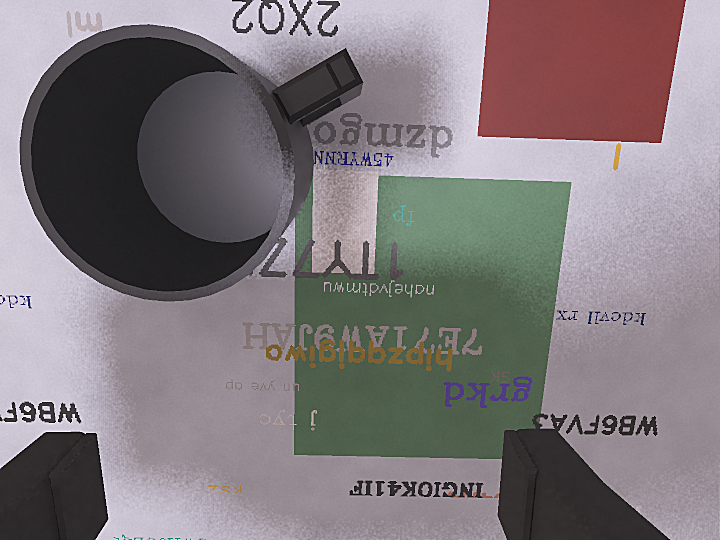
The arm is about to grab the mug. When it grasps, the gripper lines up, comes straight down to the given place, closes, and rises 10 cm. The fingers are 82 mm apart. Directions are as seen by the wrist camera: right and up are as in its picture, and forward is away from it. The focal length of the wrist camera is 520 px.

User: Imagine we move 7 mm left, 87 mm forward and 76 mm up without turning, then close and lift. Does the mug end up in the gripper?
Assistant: Yes.
